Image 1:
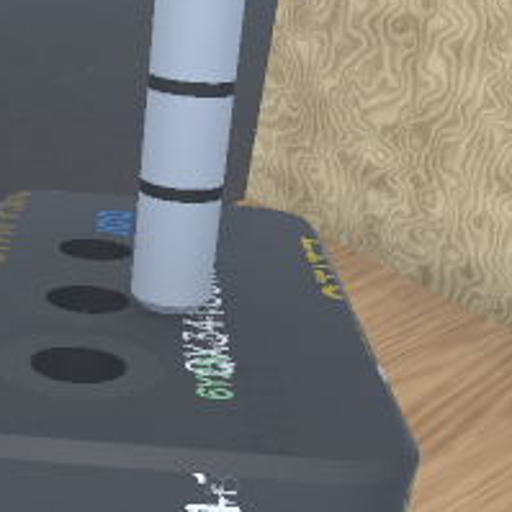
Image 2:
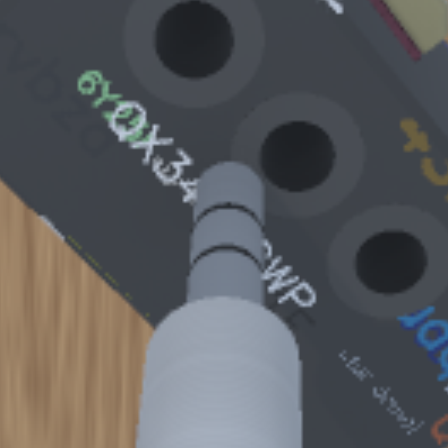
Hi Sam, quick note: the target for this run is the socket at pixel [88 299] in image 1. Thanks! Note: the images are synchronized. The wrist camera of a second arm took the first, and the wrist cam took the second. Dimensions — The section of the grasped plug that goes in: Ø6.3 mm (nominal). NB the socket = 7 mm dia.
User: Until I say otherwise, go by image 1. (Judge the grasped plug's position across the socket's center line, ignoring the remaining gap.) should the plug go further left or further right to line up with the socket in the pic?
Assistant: further left
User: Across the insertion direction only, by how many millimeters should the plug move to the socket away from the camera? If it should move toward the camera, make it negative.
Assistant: +1.8 mm
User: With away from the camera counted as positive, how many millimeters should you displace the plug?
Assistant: 1.8 mm
